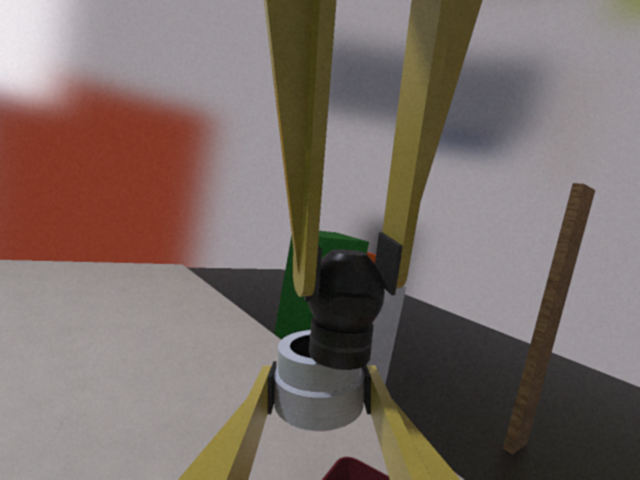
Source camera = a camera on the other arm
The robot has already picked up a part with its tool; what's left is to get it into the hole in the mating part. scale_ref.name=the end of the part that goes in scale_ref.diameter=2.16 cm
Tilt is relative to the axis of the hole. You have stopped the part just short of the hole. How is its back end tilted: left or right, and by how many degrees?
Right, 4°
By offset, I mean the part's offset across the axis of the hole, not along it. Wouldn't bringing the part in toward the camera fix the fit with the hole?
No
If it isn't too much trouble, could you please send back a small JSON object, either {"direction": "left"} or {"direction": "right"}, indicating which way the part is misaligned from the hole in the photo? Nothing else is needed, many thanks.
{"direction": "right"}
